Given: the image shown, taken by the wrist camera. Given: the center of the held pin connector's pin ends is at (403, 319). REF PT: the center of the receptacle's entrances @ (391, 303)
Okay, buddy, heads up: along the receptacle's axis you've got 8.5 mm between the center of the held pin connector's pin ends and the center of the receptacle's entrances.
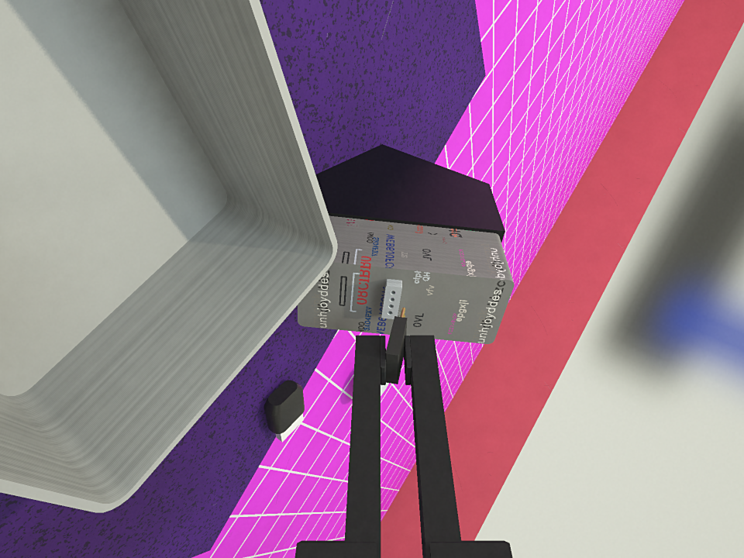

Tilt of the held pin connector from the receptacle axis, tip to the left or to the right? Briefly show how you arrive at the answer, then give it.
Tip at (403, 319)
20 mm back along its center line: (394, 358)
If it were straight, that would be at (403, 359)
The difference has a component of 9.3 px to the left
At about 2.92 px/mm, that's 9.3 / 2.92 = 3.2 mm
Its tail end leans asin(3.2 / 20) = 9° that way, so its tip points to the right
Answer: right
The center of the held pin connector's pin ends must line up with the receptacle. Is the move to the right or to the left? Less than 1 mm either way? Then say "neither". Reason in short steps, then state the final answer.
Tip at (403, 319), receptacle at (391, 303)
Gap along the axis ≈ 8.5 mm
Pushed straight in, it lands at (403, 304)
Its miss has a component of 11.6 px to the right
Scale that way ≈ 2.56 px/mm
Offset = 11.6 / 2.56 = 4.5 mm
Answer: left
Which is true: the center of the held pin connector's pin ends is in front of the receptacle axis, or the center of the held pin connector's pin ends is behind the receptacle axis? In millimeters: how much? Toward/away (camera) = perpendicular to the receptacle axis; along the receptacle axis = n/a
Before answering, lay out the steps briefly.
Tip at (403, 319), receptacle at (391, 303)
Gap along the axis ≈ 8.5 mm
Pushed straight in, it lands at (403, 304)
Its miss has a component of 1.2 px away from the viewer
Scale that way ≈ 1.94 px/mm
Offset = 1.2 / 1.94 = 0.6 mm
Answer: 0.6 mm behind
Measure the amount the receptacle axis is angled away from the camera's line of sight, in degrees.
41
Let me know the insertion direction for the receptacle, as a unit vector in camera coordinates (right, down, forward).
[0.04, -0.62, 0.79]
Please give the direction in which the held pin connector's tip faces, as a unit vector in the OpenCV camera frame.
[0.19, -0.61, 0.77]
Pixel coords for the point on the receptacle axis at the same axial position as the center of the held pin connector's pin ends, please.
(391, 317)
